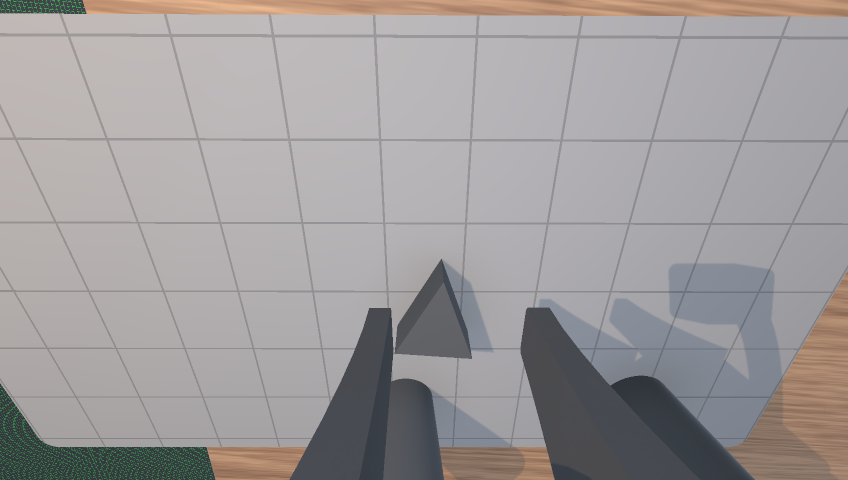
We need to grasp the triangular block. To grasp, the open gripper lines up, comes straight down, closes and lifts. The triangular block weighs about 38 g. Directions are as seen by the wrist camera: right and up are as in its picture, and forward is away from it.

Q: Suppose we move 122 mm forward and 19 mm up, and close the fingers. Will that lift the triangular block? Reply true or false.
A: true

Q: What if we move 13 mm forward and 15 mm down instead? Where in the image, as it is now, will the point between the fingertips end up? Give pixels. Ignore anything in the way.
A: (454, 366)

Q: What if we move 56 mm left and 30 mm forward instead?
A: (304, 309)
